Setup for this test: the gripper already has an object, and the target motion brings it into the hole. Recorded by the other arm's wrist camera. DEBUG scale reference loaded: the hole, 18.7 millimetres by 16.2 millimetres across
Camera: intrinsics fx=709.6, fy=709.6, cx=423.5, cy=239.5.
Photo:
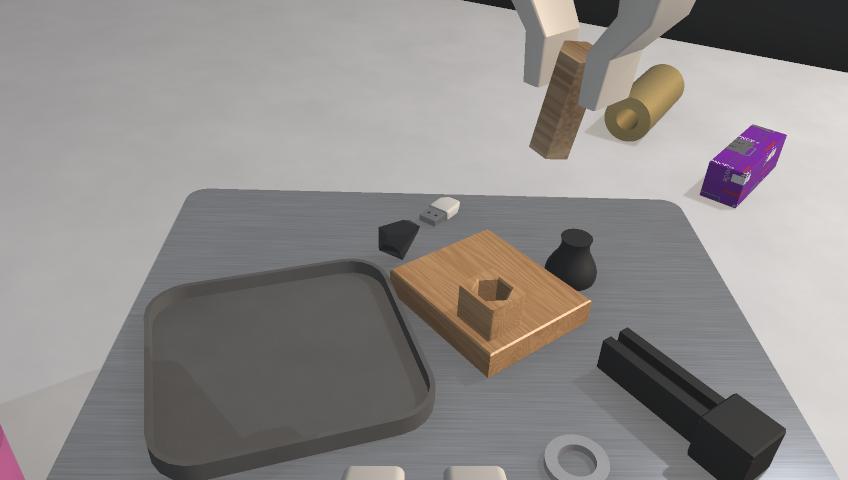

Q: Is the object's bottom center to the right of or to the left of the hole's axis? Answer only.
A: right
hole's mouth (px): [492, 288]
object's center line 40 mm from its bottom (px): [582, 55]
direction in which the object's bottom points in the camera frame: [-0.16, 0.72, 0.67]
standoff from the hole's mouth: 86.1 mm

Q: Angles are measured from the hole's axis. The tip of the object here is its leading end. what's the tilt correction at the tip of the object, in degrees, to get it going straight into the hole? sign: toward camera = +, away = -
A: +7°

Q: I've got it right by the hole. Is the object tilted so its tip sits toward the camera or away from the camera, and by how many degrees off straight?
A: Tip away from the camera, 7°
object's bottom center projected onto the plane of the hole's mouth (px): [524, 314]

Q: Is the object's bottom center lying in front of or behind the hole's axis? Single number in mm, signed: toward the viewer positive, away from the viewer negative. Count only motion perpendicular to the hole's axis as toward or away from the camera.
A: +15.5

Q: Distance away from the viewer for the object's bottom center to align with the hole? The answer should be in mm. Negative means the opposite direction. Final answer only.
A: +15.5

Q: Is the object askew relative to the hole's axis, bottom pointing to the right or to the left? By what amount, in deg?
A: left, 9 degrees

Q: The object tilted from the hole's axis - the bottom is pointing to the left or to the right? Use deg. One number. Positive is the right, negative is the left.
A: -9
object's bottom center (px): [550, 147]

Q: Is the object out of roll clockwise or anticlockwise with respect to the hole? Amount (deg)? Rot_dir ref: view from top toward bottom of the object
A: anticlockwise, 4 degrees

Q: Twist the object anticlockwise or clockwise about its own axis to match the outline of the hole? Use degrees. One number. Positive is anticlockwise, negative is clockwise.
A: -4
